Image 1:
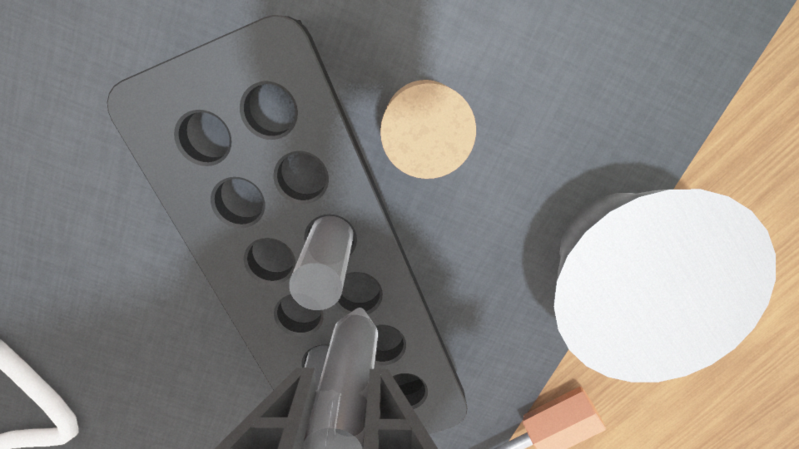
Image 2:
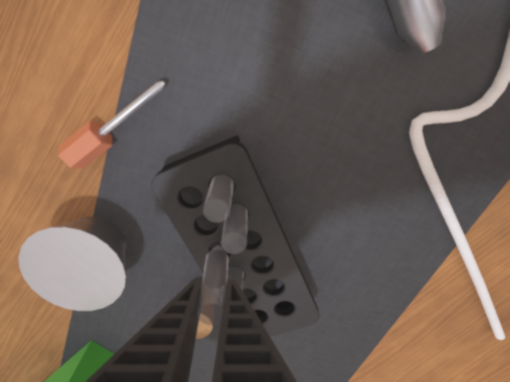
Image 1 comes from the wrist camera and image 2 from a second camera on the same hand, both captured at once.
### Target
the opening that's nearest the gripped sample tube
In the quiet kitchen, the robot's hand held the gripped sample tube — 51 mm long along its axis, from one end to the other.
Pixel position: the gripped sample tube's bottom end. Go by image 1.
[359, 312]
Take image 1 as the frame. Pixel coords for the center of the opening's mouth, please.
[357, 294]
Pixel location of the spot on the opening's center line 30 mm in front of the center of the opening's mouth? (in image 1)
[348, 356]
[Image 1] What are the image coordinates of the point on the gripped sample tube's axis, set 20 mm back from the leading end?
[351, 354]
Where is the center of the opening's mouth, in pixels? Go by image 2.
[220, 251]
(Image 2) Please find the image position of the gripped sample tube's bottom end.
[218, 247]
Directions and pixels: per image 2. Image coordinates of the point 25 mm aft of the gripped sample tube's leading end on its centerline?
[215, 275]
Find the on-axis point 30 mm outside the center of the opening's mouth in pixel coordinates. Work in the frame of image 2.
[214, 287]
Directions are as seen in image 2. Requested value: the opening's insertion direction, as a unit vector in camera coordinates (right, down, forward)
[0.00, -0.41, 0.91]
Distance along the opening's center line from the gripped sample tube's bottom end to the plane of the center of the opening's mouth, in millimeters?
2.3 mm
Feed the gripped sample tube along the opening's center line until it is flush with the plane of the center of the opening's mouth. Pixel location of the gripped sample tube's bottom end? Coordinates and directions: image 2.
[218, 245]
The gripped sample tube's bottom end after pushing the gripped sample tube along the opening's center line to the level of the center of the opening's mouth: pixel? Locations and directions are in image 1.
[360, 308]
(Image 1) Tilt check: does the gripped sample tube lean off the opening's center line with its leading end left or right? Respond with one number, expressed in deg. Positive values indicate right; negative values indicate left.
2
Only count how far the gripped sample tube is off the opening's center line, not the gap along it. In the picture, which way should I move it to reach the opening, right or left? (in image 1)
left
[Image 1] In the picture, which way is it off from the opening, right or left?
right
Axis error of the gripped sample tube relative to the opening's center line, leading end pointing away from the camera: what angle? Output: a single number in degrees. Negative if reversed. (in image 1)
-1
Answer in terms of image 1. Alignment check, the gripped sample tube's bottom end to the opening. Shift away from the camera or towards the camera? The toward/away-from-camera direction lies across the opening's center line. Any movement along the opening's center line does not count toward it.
Towards
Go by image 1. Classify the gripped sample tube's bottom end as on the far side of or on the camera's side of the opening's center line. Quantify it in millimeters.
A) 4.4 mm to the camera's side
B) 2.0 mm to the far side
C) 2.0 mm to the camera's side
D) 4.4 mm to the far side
D
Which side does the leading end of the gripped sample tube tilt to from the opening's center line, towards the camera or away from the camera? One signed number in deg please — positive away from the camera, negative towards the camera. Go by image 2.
1
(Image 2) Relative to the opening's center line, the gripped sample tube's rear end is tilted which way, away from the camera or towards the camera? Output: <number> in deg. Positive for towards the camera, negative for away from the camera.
1
